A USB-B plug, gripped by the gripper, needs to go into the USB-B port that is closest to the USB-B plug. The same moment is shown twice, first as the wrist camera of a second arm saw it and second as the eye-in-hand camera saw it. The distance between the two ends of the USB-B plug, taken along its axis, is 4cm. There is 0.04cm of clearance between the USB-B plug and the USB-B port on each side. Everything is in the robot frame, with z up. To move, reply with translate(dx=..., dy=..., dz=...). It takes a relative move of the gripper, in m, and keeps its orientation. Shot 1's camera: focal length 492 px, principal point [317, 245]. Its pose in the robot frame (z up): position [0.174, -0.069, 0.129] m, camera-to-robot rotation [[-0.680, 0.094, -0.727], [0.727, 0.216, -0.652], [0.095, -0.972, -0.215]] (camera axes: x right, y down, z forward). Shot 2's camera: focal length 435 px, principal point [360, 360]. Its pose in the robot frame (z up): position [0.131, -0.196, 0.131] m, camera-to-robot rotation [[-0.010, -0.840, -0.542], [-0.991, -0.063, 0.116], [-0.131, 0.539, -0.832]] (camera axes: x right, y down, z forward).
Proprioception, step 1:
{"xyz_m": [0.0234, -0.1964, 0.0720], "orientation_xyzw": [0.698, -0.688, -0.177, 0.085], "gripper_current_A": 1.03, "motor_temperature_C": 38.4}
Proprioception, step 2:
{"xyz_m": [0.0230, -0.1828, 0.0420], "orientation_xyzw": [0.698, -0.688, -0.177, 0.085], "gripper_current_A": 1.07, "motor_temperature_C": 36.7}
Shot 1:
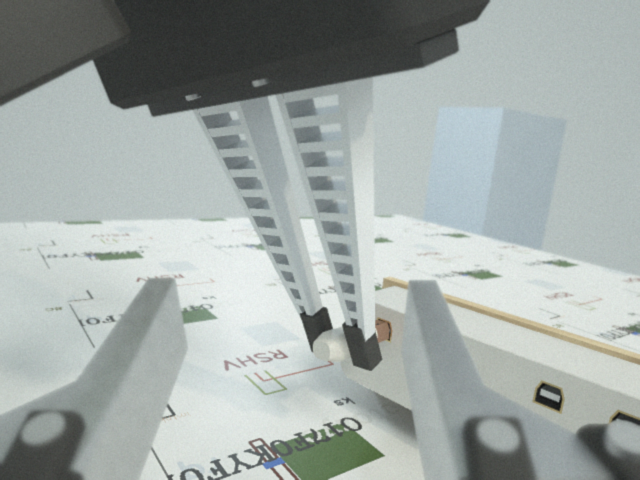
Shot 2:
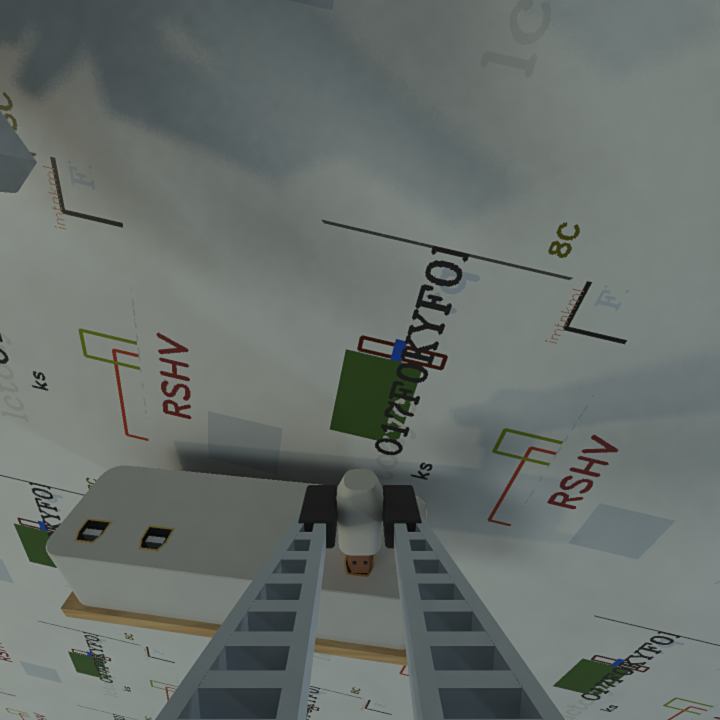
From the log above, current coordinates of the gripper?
[0.0230, -0.1828, 0.0420]
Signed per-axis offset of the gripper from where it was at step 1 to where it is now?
[-0.0004, 0.0136, -0.0300]
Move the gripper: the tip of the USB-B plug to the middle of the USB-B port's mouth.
translate(dx=-0.0002, dy=0.0003, dz=-0.0002)
